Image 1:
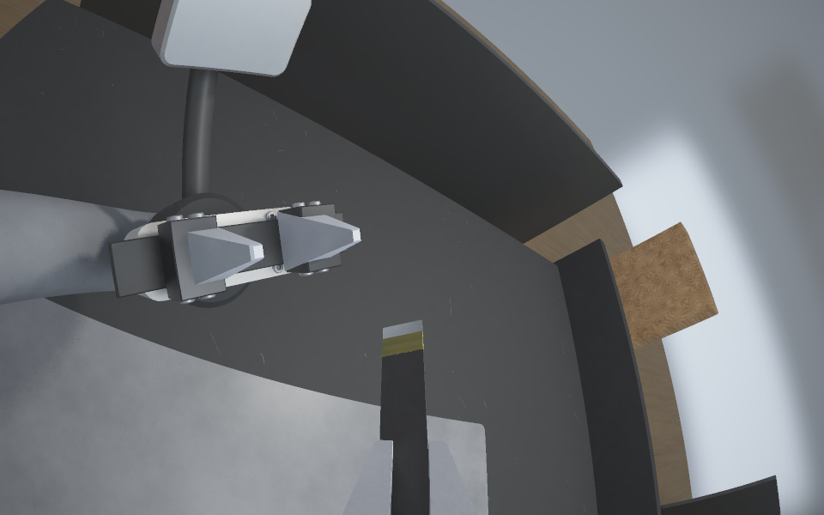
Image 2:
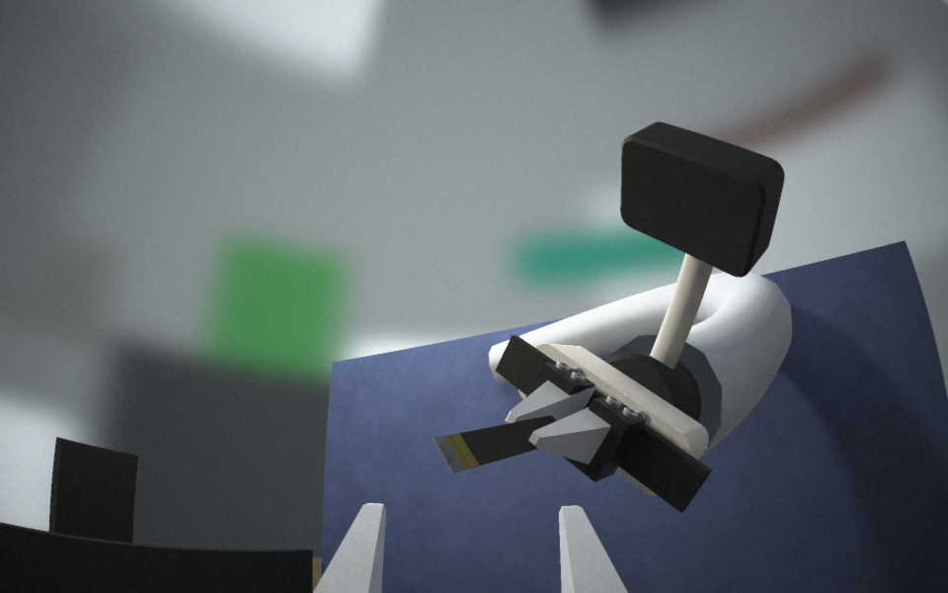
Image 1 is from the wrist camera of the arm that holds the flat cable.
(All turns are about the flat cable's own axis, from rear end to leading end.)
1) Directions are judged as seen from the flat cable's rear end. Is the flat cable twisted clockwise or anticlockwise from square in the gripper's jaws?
Anticlockwise

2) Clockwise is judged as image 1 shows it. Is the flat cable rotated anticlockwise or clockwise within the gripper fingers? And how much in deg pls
18° anticlockwise
